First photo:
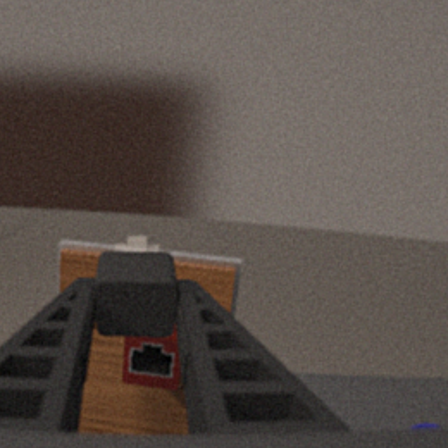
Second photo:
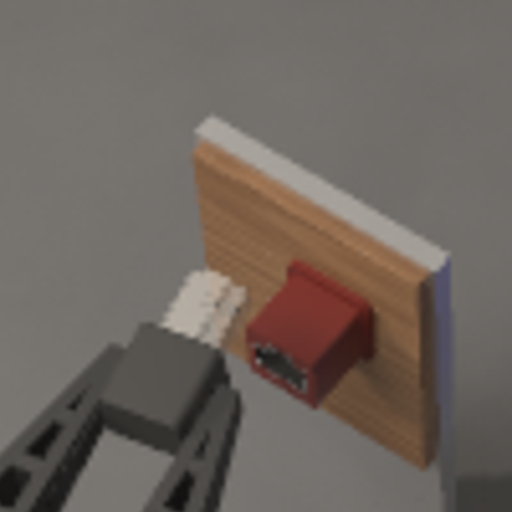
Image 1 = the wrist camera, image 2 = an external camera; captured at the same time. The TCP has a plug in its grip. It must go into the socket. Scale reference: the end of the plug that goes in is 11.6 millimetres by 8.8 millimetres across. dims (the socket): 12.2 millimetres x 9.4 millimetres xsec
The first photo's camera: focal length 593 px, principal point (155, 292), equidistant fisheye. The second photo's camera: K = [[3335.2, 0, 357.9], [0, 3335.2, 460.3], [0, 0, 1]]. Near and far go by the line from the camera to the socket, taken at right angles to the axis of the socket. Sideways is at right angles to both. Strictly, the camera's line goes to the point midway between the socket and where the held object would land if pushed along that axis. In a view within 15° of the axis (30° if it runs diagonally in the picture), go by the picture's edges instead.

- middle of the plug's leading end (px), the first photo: (136, 255)
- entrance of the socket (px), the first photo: (151, 362)
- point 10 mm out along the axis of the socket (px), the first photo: (145, 377)
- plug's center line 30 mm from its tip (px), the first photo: (135, 303)
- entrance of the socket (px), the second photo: (281, 368)
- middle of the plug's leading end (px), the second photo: (223, 287)
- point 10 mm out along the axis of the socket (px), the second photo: (250, 402)
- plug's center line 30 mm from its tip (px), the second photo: (151, 415)
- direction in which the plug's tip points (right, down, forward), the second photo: [0.43, -0.81, 0.39]
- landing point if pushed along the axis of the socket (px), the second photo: (250, 257)
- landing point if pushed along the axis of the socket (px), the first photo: (142, 247)

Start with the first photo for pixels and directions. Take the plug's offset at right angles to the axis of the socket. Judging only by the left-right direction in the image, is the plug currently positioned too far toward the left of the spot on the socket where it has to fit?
Yes

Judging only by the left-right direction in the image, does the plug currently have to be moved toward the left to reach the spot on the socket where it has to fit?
No

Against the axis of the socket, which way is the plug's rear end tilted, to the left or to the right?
right

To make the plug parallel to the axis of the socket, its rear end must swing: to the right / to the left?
left

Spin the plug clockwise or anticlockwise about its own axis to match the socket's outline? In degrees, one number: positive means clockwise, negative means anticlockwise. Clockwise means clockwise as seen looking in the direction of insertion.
2

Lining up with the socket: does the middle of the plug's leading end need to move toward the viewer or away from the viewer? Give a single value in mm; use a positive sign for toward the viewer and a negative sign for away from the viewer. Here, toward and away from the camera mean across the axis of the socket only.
-30.5

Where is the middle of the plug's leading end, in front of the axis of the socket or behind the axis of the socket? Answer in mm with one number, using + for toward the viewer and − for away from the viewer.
30.5

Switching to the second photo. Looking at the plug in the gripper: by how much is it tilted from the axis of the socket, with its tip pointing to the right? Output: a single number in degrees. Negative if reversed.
-12

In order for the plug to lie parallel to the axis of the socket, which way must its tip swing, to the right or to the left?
right

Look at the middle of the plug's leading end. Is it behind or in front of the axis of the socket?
in front

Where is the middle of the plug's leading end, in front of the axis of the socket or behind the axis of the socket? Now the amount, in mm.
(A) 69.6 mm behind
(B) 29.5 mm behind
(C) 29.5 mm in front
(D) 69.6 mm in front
C
